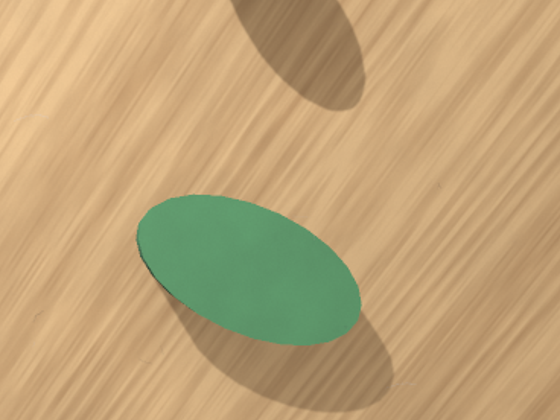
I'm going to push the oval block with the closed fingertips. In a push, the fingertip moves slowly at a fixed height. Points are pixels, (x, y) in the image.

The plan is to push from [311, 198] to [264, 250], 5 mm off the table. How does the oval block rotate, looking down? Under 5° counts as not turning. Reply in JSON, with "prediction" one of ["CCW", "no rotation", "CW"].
{"prediction": "no rotation"}
